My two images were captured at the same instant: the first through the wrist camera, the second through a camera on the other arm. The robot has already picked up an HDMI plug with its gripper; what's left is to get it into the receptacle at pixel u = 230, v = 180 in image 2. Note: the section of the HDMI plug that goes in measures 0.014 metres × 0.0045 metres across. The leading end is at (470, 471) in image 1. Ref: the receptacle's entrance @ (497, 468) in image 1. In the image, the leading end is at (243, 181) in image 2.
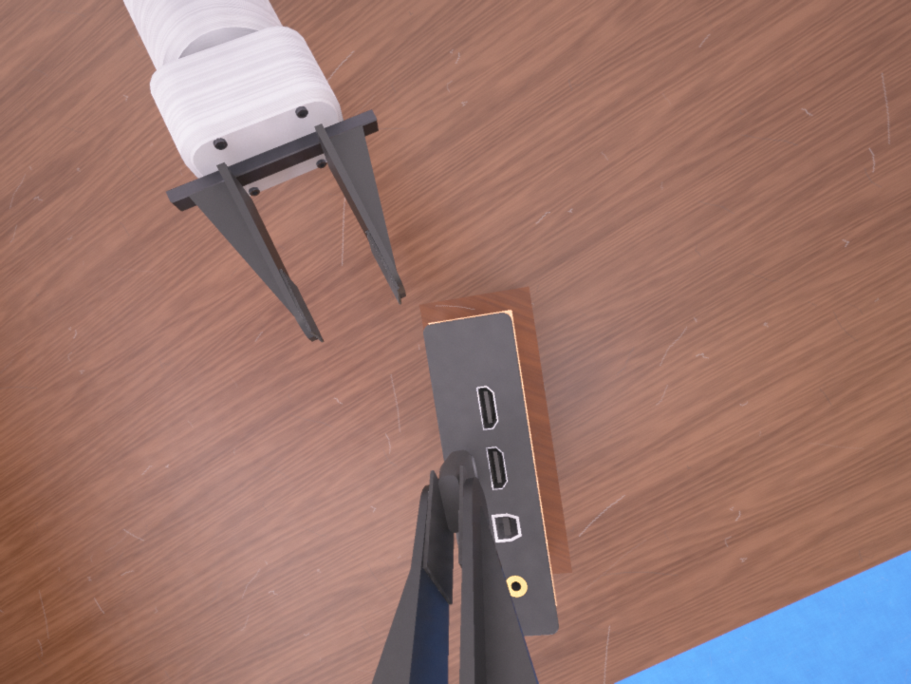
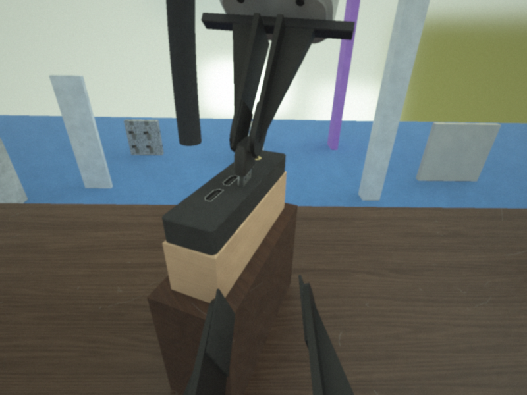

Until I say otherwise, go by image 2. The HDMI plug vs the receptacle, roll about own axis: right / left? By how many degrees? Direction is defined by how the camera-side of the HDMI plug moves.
4° right
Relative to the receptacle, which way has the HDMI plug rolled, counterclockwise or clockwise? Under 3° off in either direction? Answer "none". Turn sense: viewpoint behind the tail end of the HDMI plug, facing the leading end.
Counterclockwise
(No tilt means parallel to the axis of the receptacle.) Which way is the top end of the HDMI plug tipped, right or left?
It's tipped right.
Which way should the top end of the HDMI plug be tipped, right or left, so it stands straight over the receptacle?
It should be tipped left.
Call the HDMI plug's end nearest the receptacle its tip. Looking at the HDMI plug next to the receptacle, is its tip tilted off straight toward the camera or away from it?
Its tip is tilted off away from the camera.
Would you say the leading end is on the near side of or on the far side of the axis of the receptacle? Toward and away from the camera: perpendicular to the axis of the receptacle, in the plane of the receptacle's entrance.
Near side
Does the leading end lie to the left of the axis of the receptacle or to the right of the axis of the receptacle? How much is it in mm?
8.4 mm right
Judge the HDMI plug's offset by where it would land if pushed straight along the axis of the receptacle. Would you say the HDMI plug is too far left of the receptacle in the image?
No
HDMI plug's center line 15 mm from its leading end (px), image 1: (461, 487)
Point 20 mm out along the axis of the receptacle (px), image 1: (495, 491)
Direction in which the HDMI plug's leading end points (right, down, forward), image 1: [0.22, -0.04, 0.97]
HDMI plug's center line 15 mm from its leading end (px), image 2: (245, 160)
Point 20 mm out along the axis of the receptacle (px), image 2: (229, 150)
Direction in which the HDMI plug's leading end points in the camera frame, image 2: [-0.09, 0.84, 0.54]
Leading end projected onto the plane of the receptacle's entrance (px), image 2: (243, 182)
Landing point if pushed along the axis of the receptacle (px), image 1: (470, 470)
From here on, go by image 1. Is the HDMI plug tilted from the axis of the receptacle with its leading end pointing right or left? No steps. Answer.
Right
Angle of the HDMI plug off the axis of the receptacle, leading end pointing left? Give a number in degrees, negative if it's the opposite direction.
-6
